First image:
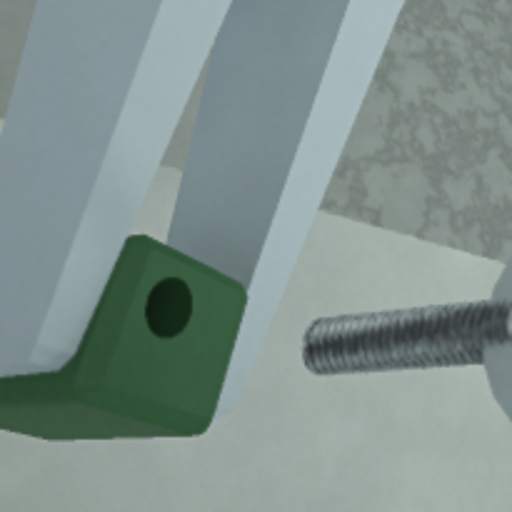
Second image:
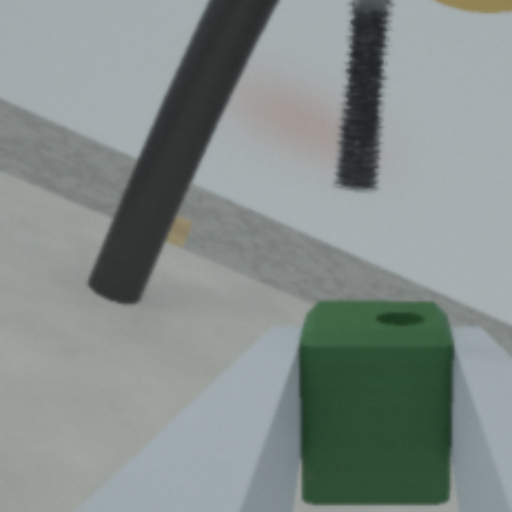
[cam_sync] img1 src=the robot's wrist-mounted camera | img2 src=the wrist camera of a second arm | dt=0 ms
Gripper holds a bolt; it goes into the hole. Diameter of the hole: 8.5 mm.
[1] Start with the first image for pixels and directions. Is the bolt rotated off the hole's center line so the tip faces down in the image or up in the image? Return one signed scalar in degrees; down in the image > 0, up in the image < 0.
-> 1.2
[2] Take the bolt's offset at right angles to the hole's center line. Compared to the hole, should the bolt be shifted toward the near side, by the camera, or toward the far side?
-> Toward the near side, 6 mm.
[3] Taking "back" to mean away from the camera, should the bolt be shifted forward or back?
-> forward
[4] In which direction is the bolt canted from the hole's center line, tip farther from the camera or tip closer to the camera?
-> Farther
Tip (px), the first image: (320, 346)
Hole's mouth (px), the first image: (169, 307)
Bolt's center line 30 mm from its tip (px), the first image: (506, 329)
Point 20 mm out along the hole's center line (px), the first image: (286, 297)
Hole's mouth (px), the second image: (400, 318)
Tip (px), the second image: (355, 188)
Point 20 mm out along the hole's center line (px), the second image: (401, 200)
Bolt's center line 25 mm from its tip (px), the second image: (368, 33)
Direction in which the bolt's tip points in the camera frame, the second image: [-0.10, 0.96, 0.25]
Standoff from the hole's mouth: 21 mm
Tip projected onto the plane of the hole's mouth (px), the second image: (355, 311)
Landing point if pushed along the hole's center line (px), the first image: (197, 354)
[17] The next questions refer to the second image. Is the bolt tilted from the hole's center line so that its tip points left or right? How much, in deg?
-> Left, 5.1°
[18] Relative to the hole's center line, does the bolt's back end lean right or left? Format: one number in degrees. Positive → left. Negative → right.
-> -5.1
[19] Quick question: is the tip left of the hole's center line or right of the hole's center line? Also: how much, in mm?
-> Left, 8 mm
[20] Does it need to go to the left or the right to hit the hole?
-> right
